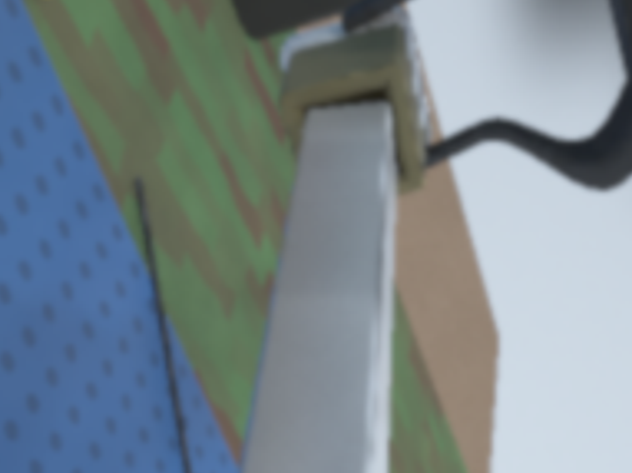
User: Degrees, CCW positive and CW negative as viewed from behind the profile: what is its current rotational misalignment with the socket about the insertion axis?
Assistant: -9°
